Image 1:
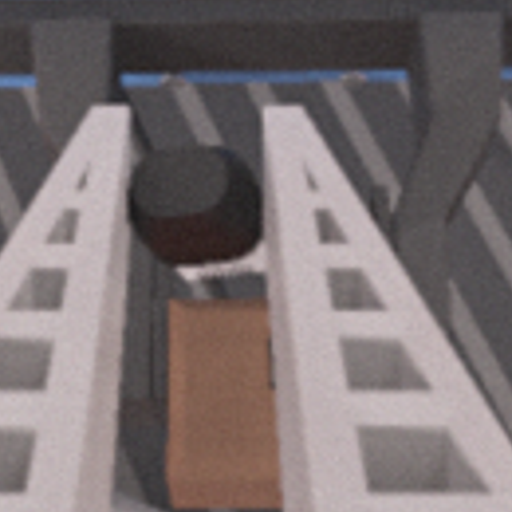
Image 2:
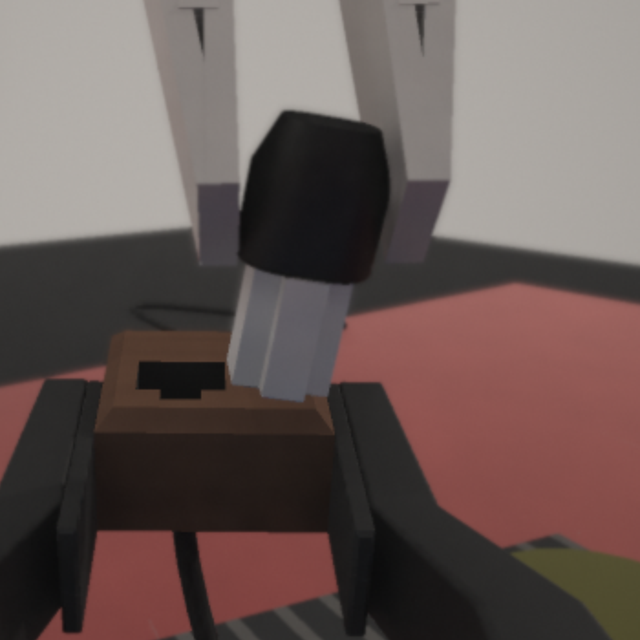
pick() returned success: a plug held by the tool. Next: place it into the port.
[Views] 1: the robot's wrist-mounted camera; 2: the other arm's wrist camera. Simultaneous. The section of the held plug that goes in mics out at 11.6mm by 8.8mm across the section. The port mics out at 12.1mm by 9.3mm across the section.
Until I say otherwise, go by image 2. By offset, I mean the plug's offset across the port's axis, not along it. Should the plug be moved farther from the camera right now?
Yes

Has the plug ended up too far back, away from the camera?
No

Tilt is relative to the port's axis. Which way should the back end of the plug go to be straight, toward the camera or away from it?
Toward the camera, by 7°.

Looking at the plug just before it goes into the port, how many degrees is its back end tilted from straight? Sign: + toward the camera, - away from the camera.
-7°

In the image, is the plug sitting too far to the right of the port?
Yes

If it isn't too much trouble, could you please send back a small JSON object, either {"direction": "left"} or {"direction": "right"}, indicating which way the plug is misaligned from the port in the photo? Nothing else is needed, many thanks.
{"direction": "right"}

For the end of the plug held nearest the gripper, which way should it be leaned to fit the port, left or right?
left

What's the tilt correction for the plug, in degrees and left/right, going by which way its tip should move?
9° right
